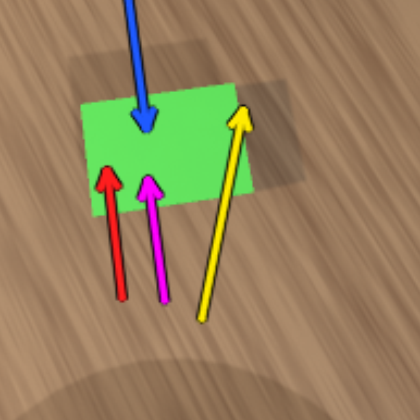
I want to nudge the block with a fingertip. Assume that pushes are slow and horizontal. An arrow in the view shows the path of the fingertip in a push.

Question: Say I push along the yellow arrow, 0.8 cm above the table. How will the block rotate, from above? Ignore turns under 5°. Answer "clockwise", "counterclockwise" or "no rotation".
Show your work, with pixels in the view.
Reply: The push goes from (201, 319) to (243, 109).
In the view, it goes mostly up.
The center of mass is at (165, 150).
The push's line passes right of the center of mass.
Pushing up, right of the center of mass, turns it counterclockwise.
Answer: counterclockwise
